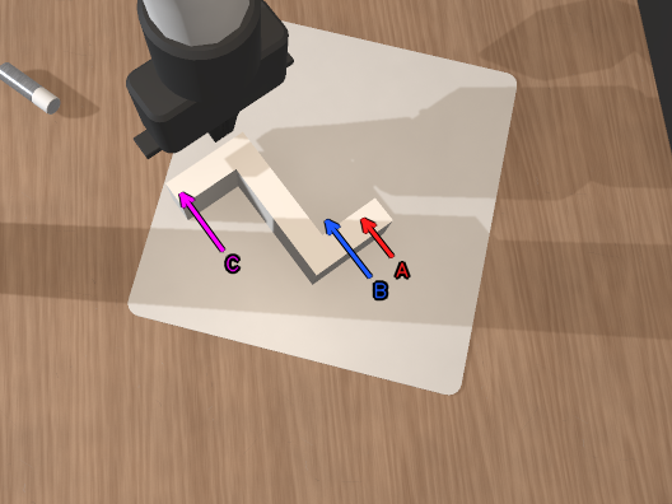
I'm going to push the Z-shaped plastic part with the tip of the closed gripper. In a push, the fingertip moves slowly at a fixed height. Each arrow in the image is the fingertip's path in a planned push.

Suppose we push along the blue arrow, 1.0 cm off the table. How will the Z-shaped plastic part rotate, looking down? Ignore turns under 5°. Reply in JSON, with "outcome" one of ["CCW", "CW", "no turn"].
{"outcome": "CCW"}
